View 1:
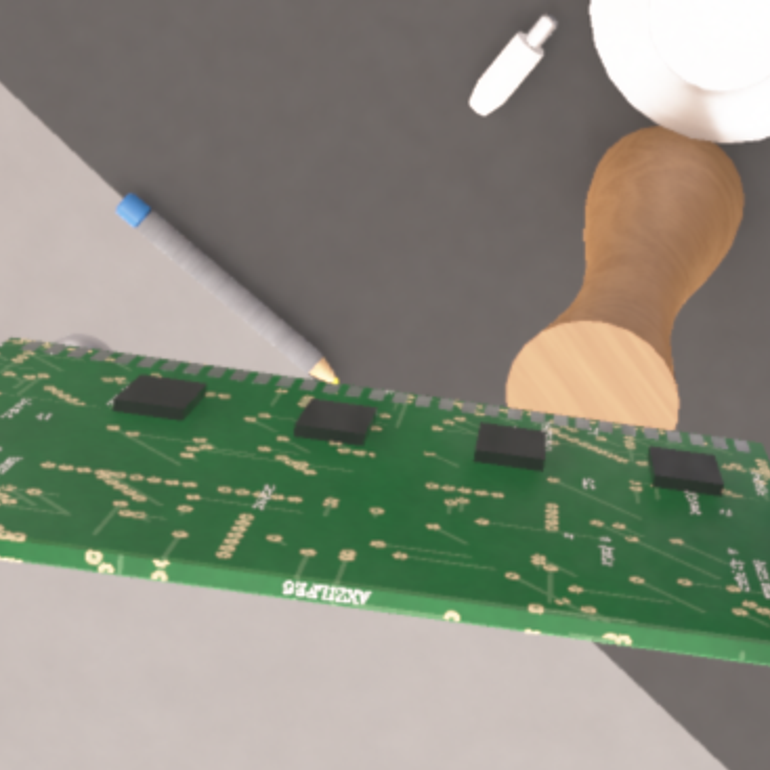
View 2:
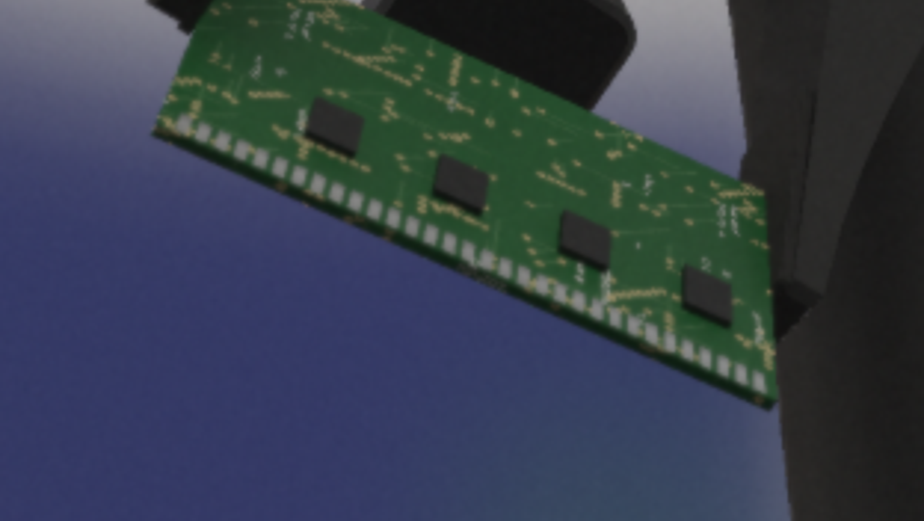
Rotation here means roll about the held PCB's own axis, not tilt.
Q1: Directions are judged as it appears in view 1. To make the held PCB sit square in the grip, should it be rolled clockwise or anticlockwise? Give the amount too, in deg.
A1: anticlockwise, 7°
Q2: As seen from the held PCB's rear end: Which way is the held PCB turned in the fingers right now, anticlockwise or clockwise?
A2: clockwise
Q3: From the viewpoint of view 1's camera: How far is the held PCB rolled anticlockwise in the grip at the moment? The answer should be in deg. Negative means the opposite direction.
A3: -7
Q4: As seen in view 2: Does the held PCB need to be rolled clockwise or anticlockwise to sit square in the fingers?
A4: clockwise
